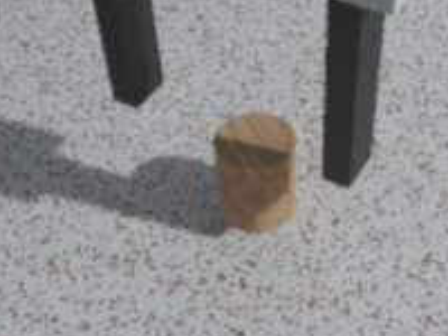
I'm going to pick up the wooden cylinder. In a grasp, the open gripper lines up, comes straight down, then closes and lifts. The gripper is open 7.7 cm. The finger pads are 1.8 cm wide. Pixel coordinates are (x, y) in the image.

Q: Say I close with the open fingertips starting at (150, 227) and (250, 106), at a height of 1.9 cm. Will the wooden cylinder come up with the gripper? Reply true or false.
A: false
